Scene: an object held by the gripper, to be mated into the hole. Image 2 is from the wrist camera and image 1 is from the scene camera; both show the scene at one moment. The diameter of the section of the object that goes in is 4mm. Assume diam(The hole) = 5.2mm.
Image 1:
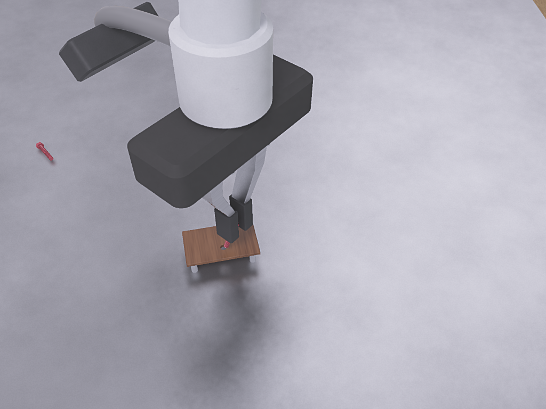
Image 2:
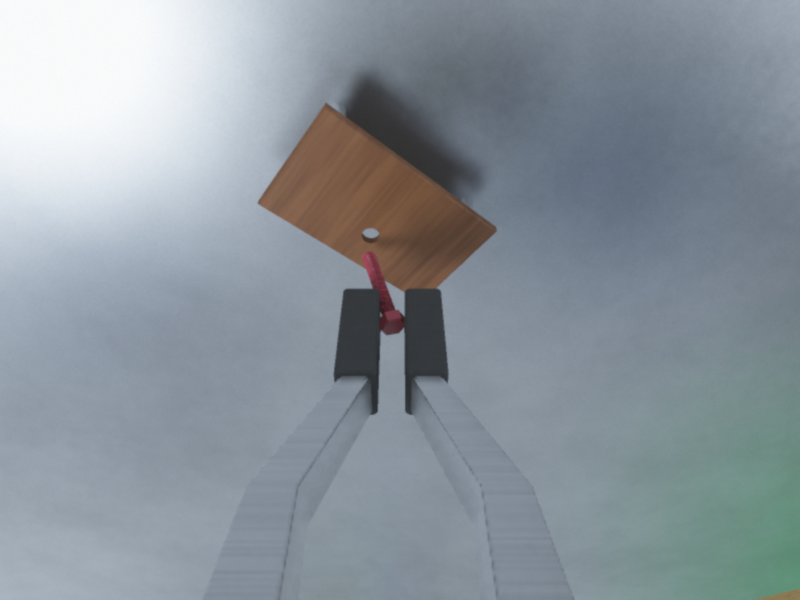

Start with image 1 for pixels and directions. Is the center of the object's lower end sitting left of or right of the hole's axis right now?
right
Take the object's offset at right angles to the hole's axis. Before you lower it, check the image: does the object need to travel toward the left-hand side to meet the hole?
Yes
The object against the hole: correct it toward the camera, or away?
away
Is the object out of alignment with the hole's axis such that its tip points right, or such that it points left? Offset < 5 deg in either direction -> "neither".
left
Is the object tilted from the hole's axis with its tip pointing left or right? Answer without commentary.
left
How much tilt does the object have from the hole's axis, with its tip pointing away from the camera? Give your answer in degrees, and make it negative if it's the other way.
-4
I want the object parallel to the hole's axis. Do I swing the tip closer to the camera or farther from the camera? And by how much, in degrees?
farther, 4 deg
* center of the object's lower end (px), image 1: [226, 246]
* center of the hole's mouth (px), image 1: [223, 247]
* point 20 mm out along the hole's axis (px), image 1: [222, 231]
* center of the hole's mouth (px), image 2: [370, 235]
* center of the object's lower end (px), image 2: [368, 256]
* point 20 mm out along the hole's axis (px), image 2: [367, 279]
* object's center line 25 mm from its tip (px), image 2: [392, 322]
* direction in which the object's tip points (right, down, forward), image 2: [-0.27, -0.74, 0.61]
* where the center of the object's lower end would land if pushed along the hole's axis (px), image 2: [369, 246]
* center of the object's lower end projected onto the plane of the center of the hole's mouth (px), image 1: [226, 250]
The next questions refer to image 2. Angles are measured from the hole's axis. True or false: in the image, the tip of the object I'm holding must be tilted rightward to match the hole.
True
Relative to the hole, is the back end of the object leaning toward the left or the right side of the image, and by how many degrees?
Toward the right side, 17 degrees
